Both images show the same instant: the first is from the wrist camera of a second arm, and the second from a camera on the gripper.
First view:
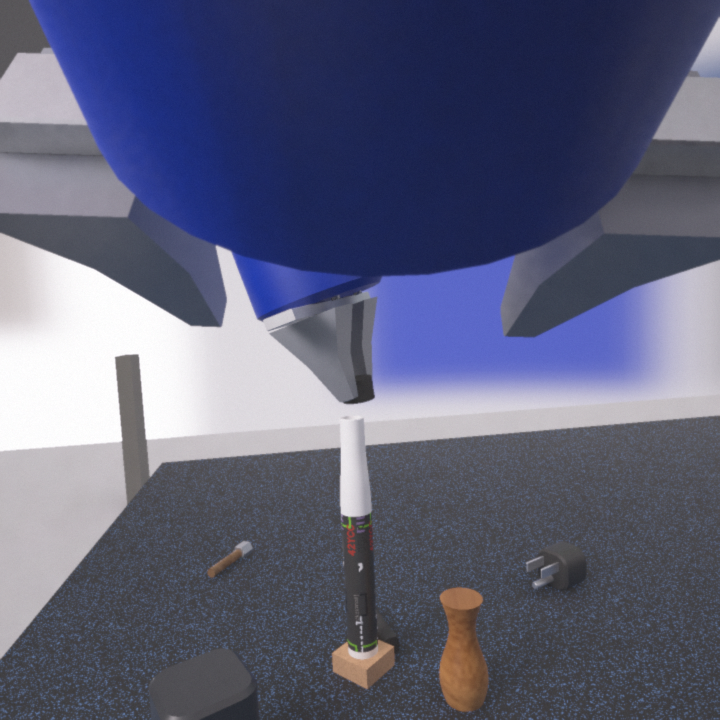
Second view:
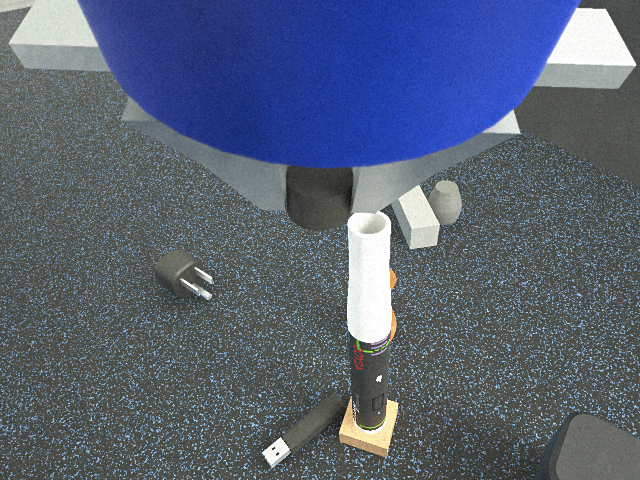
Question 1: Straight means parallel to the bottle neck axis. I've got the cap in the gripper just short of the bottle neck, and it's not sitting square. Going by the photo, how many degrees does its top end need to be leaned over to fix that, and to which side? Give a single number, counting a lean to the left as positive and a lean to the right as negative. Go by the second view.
6.0°
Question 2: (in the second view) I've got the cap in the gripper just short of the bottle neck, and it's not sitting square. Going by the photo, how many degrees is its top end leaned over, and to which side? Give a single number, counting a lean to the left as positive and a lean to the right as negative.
-6.0°
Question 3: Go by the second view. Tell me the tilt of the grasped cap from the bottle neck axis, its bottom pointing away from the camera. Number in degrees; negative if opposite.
5.0
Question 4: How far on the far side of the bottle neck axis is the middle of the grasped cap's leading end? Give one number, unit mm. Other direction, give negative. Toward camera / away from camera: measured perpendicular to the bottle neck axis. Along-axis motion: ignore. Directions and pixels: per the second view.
-1.0
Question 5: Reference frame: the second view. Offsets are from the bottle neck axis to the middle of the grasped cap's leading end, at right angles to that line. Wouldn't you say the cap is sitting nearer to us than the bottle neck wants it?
Yes
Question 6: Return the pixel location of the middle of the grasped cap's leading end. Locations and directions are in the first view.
[358, 400]
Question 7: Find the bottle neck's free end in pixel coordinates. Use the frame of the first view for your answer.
[351, 417]
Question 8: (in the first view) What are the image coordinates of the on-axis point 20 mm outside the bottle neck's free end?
[349, 381]
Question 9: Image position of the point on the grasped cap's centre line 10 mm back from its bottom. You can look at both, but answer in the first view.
[355, 383]
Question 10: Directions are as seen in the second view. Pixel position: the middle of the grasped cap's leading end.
[318, 208]
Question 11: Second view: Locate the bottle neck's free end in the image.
[369, 222]
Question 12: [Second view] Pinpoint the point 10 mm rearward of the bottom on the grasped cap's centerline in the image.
[319, 183]
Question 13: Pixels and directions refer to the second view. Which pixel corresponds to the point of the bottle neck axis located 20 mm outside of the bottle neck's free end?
[368, 168]
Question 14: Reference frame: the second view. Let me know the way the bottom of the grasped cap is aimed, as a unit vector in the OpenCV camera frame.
[-0.03, 0.67, 0.74]
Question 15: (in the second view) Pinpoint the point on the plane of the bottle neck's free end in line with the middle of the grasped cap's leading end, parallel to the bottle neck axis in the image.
[320, 227]
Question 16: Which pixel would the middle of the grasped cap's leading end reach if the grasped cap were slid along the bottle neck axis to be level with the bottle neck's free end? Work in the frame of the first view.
[359, 412]
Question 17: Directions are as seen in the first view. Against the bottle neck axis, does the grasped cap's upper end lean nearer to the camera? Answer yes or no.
Yes
